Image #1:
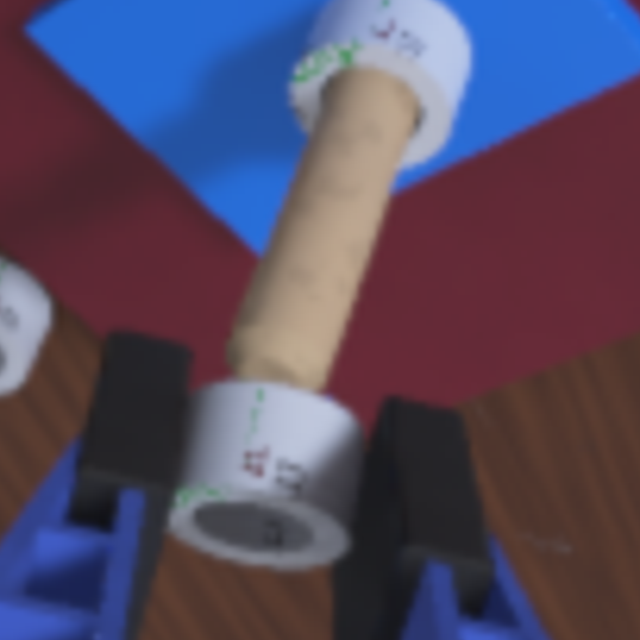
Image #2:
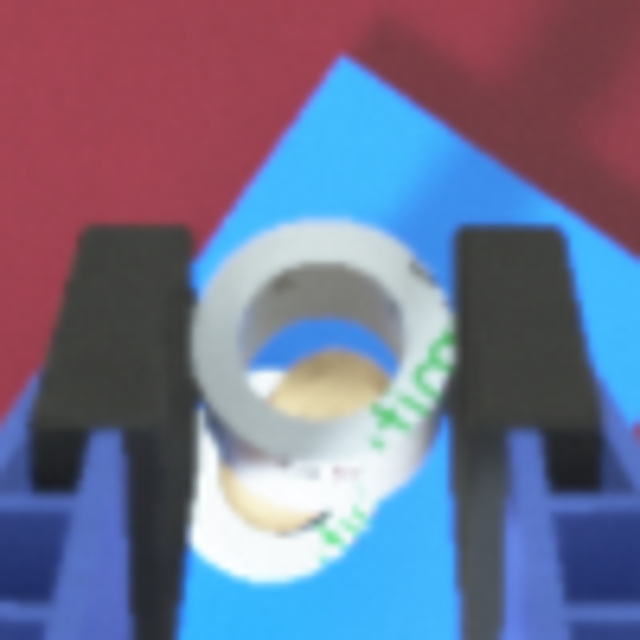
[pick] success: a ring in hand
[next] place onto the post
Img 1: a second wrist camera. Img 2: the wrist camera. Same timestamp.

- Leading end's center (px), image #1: (273, 424)
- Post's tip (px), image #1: (269, 379)
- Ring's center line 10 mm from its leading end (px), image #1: (252, 524)
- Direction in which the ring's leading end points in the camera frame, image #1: [0.17, -0.87, 0.46]
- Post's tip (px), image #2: (340, 412)
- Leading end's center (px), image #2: (324, 393)
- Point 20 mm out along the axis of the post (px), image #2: (381, 372)
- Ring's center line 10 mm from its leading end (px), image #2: (322, 341)
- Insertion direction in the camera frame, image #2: [-0.14, 0.20, 0.97]
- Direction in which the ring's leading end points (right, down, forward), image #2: [0.00, 0.41, 0.91]
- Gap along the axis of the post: 4.2 mm
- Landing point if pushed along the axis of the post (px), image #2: (317, 401)
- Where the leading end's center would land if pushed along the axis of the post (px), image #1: (285, 390)
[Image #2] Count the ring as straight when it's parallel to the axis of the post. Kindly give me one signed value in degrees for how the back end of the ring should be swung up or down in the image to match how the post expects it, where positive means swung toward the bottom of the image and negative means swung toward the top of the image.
+12°
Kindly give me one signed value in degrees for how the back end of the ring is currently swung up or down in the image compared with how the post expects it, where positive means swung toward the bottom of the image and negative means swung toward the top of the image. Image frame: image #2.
-12°
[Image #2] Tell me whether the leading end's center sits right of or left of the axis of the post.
Left
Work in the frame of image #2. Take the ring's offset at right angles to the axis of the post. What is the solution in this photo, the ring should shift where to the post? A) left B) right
B
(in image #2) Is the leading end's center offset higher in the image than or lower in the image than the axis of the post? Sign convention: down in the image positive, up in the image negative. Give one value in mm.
-0.8
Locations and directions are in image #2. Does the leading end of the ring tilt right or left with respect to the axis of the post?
Right
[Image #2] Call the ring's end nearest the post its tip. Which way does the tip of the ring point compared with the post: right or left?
Right
